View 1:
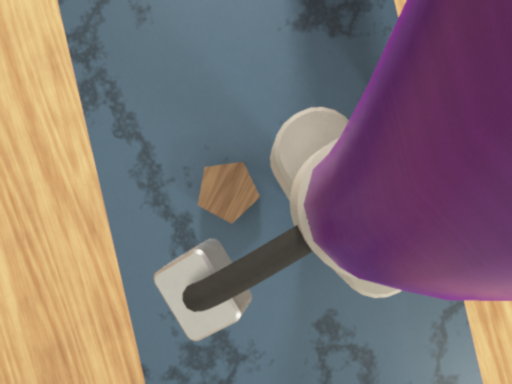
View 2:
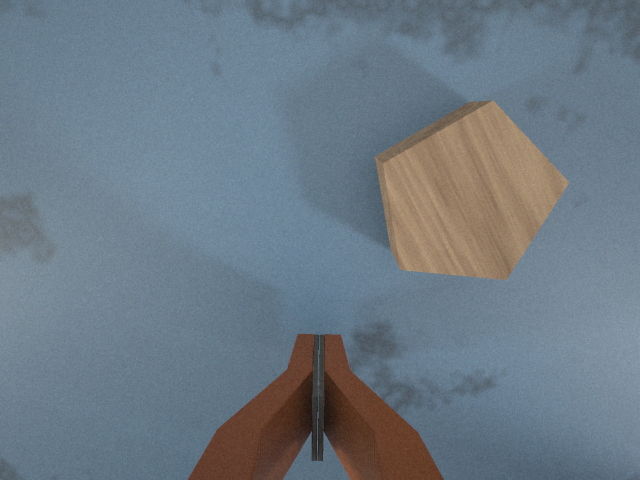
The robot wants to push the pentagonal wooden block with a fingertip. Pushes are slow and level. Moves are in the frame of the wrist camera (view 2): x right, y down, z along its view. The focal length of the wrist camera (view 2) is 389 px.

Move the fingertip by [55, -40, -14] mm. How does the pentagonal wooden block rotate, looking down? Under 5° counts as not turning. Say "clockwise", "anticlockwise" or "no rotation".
anticlockwise
